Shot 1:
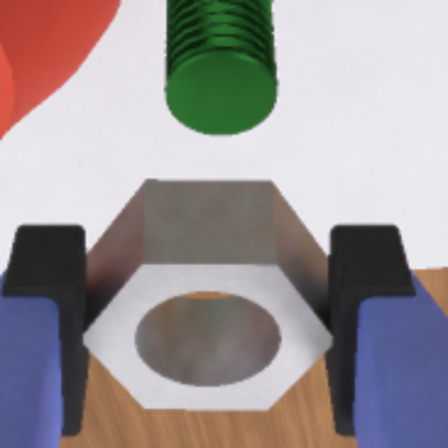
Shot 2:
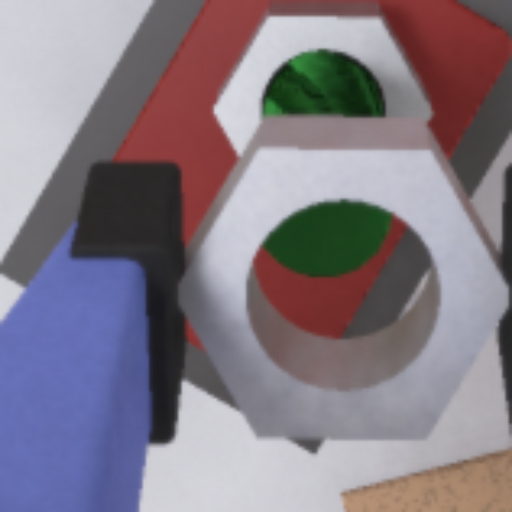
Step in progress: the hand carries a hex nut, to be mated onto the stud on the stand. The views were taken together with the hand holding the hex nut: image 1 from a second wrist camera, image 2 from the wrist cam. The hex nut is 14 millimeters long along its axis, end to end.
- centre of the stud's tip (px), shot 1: [221, 96]
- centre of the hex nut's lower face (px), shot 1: [207, 253]
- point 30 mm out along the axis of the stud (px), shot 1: [224, 261]
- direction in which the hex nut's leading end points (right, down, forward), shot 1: [0.00, -0.61, 0.79]
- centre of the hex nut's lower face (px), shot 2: [342, 250]
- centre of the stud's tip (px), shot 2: [321, 208]
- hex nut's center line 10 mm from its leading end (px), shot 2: [342, 283]
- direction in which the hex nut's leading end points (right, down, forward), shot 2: [0.00, -0.10, 1.00]
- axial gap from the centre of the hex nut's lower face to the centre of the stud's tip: 26.0 mm
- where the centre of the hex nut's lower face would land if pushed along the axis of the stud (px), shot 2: [340, 182]
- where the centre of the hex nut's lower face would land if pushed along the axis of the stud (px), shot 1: [206, 112]
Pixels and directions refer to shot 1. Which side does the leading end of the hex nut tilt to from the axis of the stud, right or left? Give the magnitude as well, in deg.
0°
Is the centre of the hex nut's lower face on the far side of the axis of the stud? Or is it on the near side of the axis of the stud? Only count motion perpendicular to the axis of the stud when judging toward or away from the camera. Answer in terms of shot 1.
far side
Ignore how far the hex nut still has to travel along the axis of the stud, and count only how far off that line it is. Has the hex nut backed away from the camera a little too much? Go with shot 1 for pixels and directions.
Yes
